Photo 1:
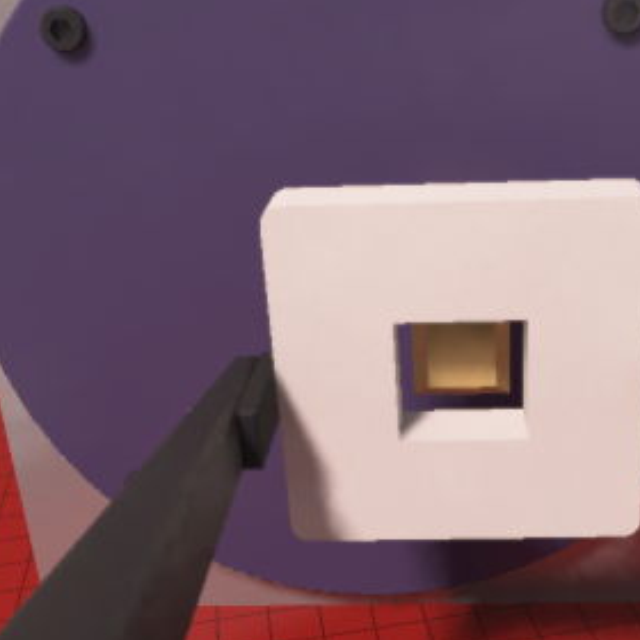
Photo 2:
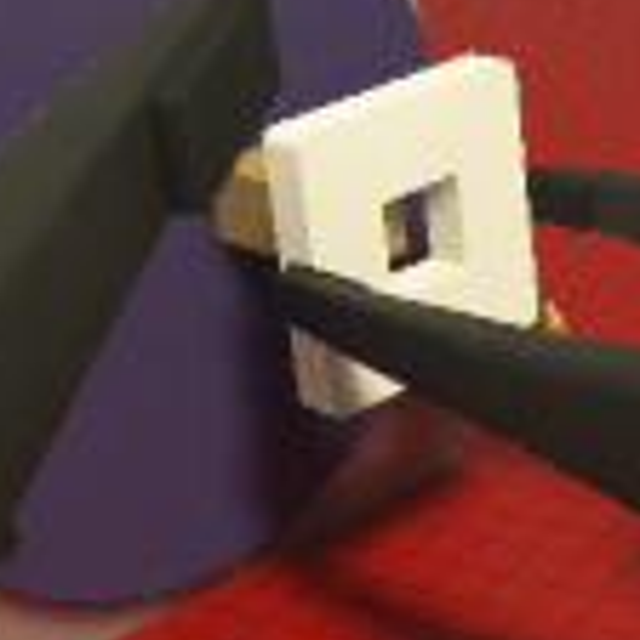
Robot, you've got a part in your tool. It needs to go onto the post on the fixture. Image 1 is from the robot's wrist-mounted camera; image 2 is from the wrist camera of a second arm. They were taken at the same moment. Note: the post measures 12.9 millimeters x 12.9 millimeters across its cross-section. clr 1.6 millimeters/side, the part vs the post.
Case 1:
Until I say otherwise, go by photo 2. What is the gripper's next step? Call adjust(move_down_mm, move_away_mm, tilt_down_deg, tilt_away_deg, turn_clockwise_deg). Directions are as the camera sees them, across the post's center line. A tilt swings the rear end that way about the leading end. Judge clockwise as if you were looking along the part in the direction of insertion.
adjust(0.9, 0.5, 0, 0, 0)
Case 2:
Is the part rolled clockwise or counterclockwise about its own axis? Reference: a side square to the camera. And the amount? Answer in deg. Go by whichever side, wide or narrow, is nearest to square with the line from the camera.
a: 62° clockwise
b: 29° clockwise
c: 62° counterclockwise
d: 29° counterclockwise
d
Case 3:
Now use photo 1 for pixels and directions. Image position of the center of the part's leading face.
x=461, y=354
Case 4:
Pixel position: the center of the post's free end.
x=461, y=356
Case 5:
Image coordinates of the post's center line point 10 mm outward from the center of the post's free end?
x=461, y=390
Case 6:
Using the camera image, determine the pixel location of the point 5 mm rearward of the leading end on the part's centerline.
x=461, y=371
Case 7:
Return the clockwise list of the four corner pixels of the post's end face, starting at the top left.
x=426, y=326, x=495, y=324, x=495, y=386, x=428, y=387
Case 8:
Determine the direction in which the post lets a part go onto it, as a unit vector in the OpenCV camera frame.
[0.03, -0.40, 0.91]
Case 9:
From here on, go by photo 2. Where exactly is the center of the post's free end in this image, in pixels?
x=382, y=230
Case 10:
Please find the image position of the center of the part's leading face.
x=389, y=226
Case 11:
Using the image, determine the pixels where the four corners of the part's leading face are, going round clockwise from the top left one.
x=260, y=129, x=477, y=51, x=503, y=310, x=300, y=409
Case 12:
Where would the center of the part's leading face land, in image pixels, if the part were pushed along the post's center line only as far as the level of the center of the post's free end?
x=382, y=224
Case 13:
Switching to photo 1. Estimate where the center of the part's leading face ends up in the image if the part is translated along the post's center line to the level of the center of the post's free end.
x=461, y=349
